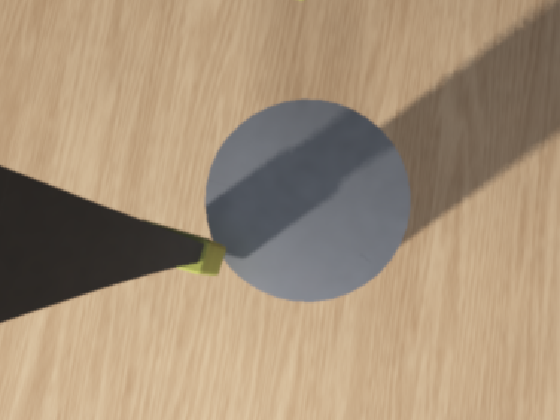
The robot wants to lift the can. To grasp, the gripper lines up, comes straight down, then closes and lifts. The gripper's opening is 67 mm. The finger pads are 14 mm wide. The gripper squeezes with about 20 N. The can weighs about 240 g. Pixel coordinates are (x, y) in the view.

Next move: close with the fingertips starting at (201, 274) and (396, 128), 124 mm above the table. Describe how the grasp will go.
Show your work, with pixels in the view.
Way in: clear.
The fingers overlap it by 10 mm from their tips.
Width at the pads: 52 mm
Once gripped, the pads press on it head-on.
Weight: about 240 g
Center of mass: (311, 226), 2 mm horizontally from the middle of where it's gripped
The pads can hold that.
Answer: It's held firmly, and lifts cleanly.
